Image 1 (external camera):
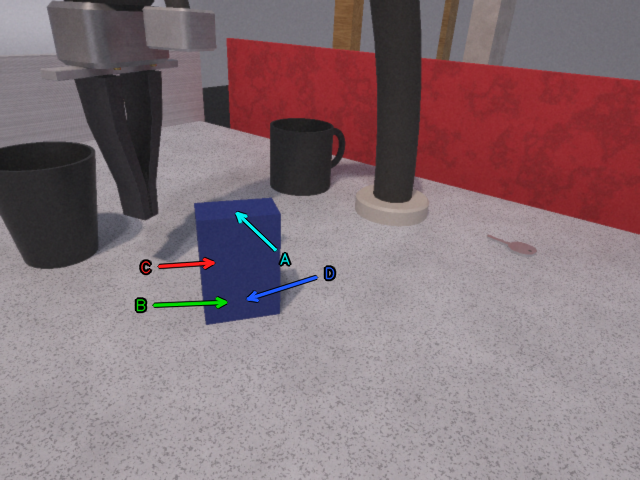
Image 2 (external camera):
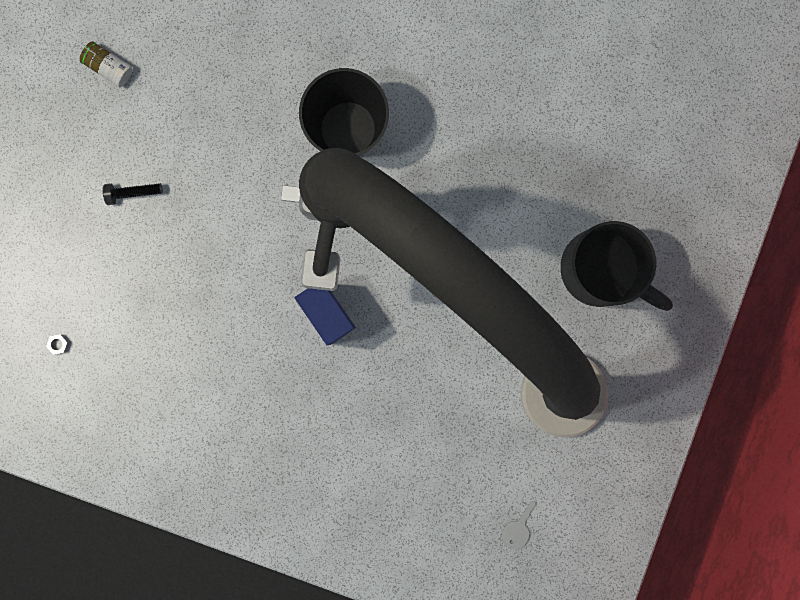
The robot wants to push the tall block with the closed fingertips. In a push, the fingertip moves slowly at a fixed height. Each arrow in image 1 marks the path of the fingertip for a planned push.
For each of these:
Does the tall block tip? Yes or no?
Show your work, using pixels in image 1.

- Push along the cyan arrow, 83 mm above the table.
Center of mass: (238, 261)
Path: (275, 249) to (237, 213)
The push is 83 mm up, and the edge of the base is 18 mm past the center of mass.
Tipping takes table friction over about 0.2, and most tables have more.
Answer: Yes
